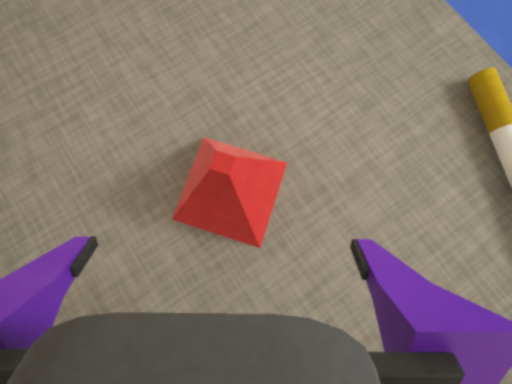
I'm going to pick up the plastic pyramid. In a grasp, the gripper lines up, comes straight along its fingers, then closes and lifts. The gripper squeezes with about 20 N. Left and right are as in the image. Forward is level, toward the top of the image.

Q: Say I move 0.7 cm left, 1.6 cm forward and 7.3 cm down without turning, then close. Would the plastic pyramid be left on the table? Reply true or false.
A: true

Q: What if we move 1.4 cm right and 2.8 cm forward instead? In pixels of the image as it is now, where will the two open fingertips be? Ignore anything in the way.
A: [142, 167] and [381, 170]

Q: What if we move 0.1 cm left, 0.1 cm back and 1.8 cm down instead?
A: [115, 247] and [336, 249]

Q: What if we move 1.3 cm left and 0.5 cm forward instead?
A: [63, 225] and [313, 228]

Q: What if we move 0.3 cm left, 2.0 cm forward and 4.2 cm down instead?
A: [135, 208] and [316, 210]

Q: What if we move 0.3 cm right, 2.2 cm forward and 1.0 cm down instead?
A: [122, 189] and [347, 191]

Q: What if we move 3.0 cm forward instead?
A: [107, 161] and [345, 163]
